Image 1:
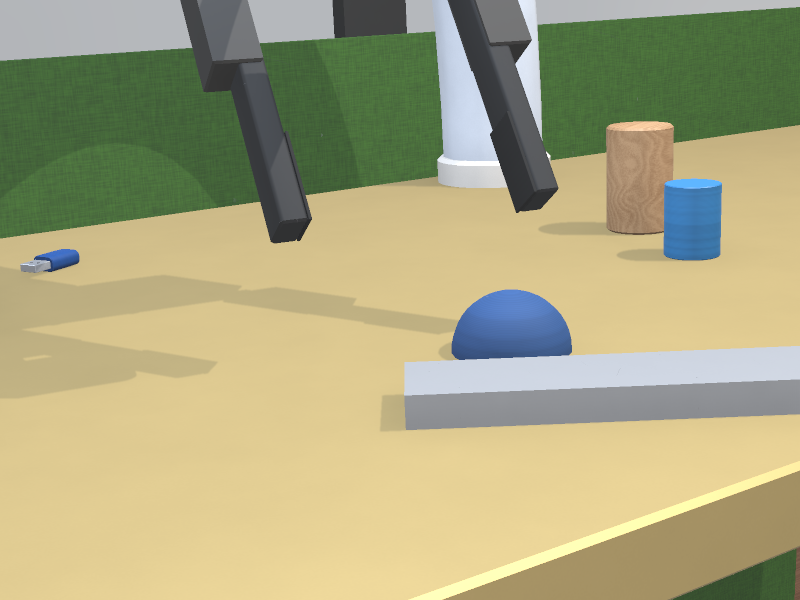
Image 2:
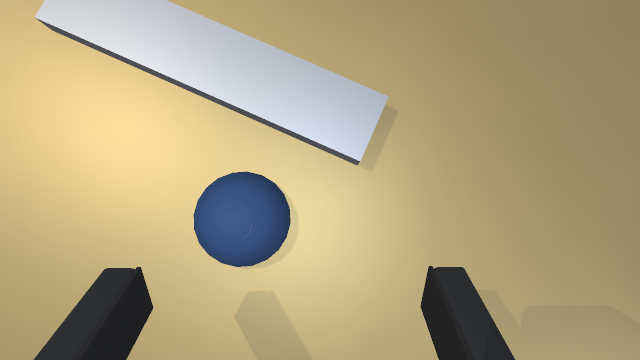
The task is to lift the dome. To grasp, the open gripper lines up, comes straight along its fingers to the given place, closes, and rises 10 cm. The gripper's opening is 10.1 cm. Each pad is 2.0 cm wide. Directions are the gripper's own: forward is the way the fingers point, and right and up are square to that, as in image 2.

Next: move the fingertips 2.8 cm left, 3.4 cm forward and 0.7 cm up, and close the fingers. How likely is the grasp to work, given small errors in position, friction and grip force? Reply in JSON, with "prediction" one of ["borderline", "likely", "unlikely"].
{"prediction": "unlikely"}

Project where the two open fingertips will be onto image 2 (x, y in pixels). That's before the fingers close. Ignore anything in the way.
[112, 218] and [341, 218]

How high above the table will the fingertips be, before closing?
3.3 cm

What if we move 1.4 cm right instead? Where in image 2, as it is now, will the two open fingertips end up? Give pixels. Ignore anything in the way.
[186, 287] and [462, 286]

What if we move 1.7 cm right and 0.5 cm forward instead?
[200, 276] and [465, 275]
